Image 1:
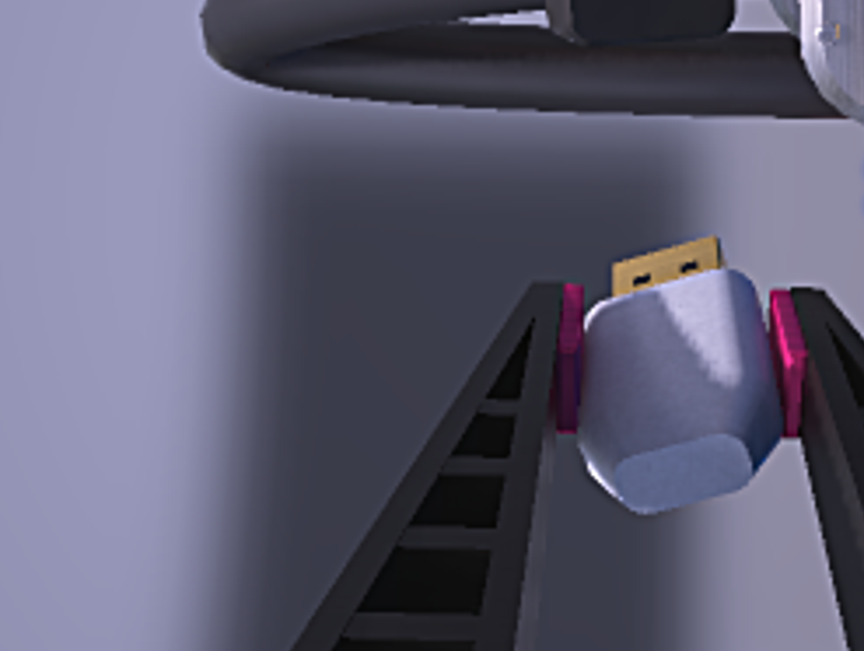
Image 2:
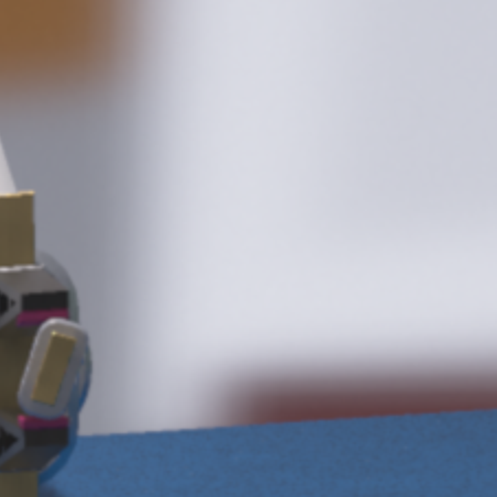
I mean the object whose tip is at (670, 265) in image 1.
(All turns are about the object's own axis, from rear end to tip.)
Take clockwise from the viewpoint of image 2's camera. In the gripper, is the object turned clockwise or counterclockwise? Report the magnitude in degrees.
19 deg clockwise
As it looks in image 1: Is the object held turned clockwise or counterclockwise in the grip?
Counterclockwise
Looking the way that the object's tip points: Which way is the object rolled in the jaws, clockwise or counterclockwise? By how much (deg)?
19 deg counterclockwise
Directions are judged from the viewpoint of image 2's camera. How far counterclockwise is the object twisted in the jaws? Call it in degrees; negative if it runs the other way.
-19
